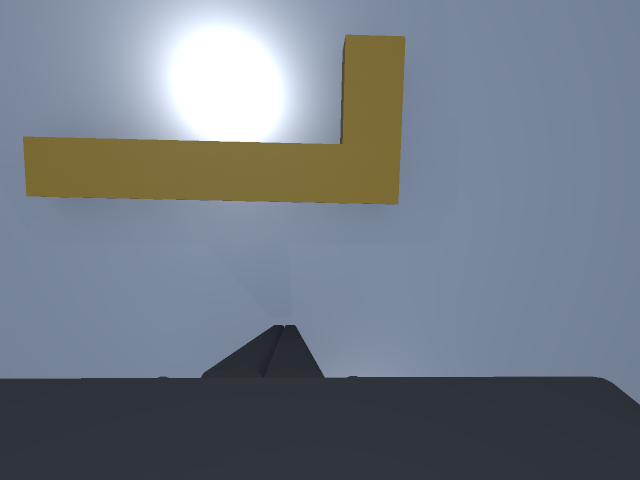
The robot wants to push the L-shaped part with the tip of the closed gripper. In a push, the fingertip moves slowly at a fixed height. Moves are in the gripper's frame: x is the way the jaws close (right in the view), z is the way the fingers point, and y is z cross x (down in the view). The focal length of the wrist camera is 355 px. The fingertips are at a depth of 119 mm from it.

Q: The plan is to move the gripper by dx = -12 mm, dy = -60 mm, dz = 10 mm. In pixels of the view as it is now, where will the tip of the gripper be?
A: [247, 151]

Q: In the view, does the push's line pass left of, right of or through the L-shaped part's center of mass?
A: Through it

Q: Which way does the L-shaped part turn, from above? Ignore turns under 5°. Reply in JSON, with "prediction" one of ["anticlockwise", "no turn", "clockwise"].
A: {"prediction": "no turn"}
